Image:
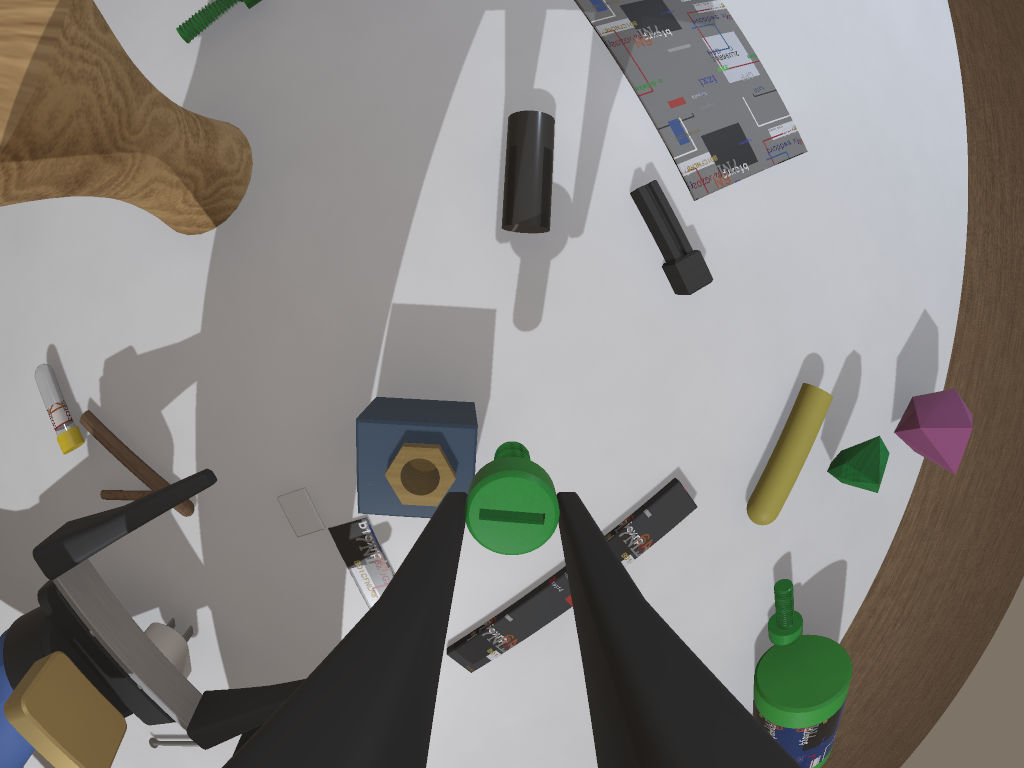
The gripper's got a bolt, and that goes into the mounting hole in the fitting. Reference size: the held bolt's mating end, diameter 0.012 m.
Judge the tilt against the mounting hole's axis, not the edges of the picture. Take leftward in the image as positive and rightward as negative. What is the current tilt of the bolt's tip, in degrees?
-6°
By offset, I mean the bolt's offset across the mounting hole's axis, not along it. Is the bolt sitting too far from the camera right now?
No
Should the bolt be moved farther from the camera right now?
Yes
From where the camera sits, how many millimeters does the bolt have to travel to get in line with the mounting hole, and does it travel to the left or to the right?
30.6 mm, to the left
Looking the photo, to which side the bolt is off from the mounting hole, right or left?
Right
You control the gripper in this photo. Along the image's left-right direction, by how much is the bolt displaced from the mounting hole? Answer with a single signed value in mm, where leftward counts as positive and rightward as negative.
-30.6 mm
